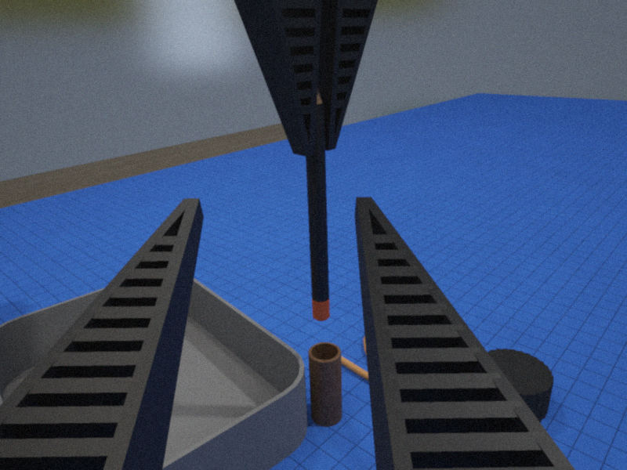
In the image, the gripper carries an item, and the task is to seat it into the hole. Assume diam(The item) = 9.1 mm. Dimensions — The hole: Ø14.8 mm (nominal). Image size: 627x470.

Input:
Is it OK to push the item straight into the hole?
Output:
Yes. It's lined up and straight, so push it straight in.
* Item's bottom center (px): (321, 317)
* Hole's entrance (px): (324, 351)
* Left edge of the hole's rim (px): (311, 351)
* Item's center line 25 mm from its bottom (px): (319, 275)
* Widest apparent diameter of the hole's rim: 27 px
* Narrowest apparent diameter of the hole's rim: 16 px
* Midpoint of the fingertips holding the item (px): (314, 151)
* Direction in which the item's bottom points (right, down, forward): [0.04, 0.92, 0.39]
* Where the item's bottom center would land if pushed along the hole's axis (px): (322, 352)
